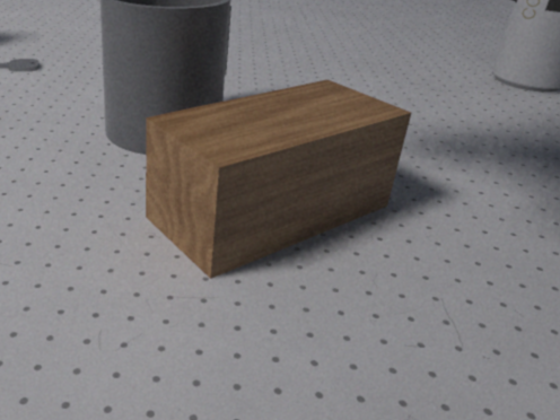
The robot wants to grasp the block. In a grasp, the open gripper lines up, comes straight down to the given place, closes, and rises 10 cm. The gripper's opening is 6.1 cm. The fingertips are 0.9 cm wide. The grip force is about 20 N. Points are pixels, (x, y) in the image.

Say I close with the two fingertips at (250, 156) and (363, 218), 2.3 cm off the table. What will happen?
A finger hits the block on the way in.
